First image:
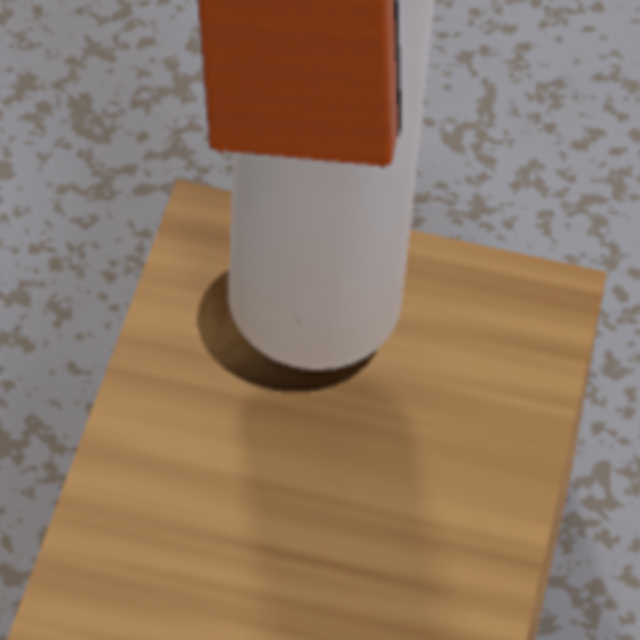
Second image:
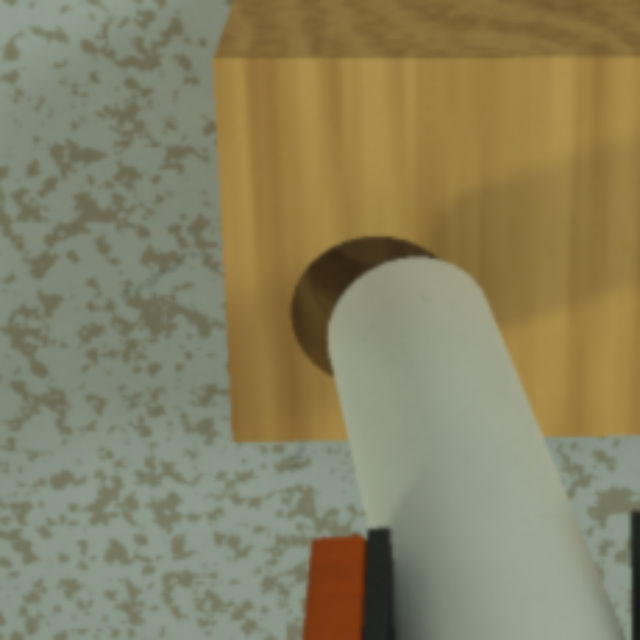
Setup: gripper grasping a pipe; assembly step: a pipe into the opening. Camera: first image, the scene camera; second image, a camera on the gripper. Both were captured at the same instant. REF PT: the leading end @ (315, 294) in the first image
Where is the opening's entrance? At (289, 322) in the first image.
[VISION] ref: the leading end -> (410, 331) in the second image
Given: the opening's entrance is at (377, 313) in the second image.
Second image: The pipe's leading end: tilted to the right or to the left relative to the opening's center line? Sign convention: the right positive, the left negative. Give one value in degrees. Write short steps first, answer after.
Leading end at (410, 331)
30 mm back along its center line: (474, 534)
If it were straight, that would be at (399, 544)
The difference has a component of 73.8 px to the right
At about 13.7 px/mm, that's 73.8 / 13.7 = 5.4 mm
Its rear end leans asin(5.4 / 30) = 10° that way, so its leading end points to the left
So: -10
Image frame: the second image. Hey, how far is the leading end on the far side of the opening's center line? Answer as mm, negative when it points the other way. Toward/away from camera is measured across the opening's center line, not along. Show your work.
The second image: leading end at (410, 331), opening at (377, 313)
The first image: leading end at (315, 294), opening at (289, 322)
Let g be the gap along the axis, d the offset away from the second image's camera, and s the offset to the right in the second image
s ≈ 3.1 mm
In the second image it looks 1.4 mm out along the axis: 0.5 g + 0.87 d - 0.02 s = 1.4
In the first image it looks 2.5 mm out along the axis: 0.68 g + 0.17 d - 0.71 s = 2.5
Solving: g = 7.6 mm, d = -2.7 mm
So: -2.7
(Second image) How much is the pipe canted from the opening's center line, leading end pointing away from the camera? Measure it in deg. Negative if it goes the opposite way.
+1
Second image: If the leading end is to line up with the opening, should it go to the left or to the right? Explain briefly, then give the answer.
Leading end at (410, 331), opening at (377, 313)
Gap along the axis ≈ 7.6 mm
Pushed straight in, it lands at (412, 289)
Its miss has a component of 33.0 px to the right
Scale that way ≈ 10.78 px/mm
Offset = 33.0 / 10.78 = 3.1 mm
So: left
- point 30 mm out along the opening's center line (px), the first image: (313, 69)
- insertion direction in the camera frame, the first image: [-0.03, 0.77, 0.64]
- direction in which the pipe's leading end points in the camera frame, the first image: [0.00, 0.64, 0.77]
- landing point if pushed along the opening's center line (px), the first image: (309, 355)
